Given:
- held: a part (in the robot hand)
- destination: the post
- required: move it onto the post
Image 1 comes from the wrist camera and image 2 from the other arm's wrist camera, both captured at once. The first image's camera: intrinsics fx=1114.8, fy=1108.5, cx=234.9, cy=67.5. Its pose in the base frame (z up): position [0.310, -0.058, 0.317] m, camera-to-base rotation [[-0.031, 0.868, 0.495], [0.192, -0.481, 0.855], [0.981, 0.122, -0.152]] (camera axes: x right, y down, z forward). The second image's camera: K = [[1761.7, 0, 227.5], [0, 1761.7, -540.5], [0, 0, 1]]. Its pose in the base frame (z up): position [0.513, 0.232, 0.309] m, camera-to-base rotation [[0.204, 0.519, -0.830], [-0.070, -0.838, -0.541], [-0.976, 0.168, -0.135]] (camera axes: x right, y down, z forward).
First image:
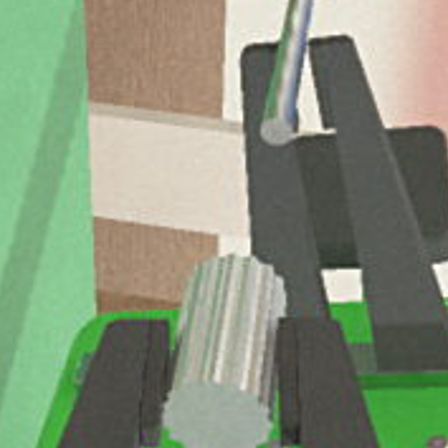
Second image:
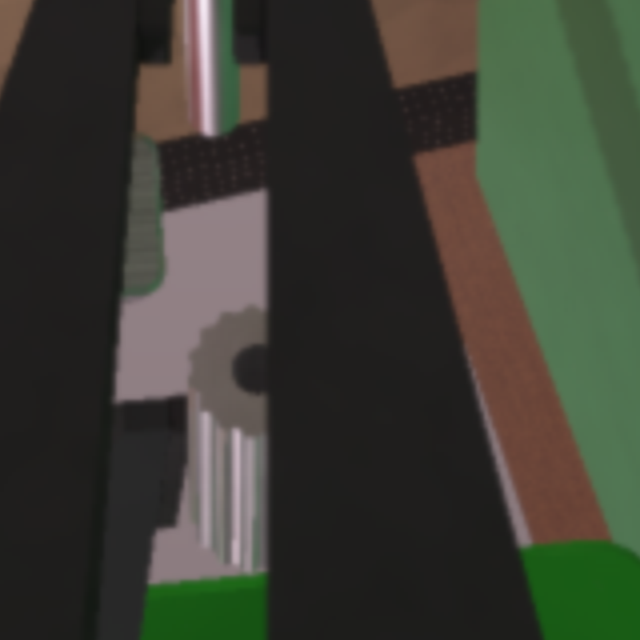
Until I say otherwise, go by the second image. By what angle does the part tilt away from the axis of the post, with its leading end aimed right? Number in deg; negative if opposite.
+1
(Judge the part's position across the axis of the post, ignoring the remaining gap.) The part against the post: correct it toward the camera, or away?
away
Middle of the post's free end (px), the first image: (276,131)
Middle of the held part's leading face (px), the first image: (236,290)
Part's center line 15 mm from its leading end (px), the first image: (223,370)
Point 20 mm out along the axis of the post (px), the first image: (262,206)
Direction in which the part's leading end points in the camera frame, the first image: [0.11, -0.52, 0.84]
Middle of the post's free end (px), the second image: (214,112)
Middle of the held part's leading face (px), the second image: (258,369)
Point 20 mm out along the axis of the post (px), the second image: (217,242)
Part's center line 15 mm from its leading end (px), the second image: (256,458)
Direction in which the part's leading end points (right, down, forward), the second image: [0.00, -0.87, -0.49]
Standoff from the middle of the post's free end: 29.0 mm
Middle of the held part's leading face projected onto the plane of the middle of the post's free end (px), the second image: (257,186)
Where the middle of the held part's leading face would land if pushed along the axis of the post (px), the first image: (260,174)
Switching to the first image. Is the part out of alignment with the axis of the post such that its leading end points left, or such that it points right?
Left
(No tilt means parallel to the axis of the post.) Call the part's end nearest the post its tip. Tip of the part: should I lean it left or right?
Right.
